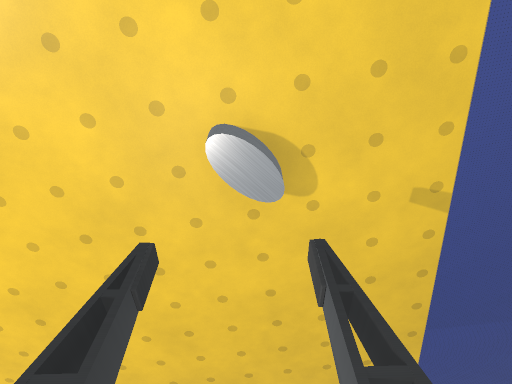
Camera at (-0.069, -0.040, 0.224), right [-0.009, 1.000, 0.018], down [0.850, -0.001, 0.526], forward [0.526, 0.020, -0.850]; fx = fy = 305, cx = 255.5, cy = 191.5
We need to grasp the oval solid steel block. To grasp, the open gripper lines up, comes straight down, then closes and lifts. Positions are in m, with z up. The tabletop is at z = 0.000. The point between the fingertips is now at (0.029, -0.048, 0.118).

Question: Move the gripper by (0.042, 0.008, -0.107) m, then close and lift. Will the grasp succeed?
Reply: No.

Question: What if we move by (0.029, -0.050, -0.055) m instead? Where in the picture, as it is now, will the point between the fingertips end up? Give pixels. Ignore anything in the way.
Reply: (162, 226)

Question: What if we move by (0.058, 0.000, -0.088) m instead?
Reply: (240, 229)

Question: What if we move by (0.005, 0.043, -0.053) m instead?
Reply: (305, 197)

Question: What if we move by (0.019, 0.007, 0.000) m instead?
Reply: (248, 279)
